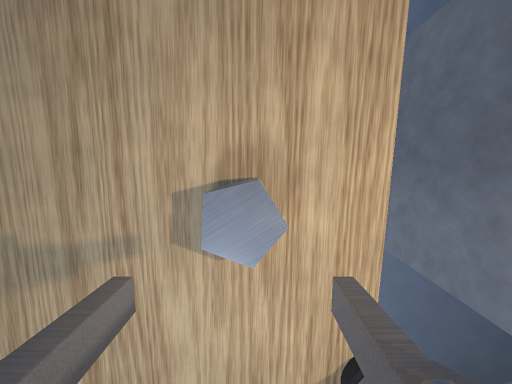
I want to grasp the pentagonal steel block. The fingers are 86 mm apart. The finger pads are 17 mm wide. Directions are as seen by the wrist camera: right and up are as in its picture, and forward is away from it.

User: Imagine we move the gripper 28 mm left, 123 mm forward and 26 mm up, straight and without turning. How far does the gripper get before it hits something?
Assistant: About 105 mm

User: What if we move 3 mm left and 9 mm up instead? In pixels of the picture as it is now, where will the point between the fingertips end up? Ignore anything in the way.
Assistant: (226, 272)

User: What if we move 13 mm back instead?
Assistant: (229, 311)

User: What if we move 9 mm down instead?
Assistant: (233, 314)

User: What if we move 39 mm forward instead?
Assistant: (240, 264)
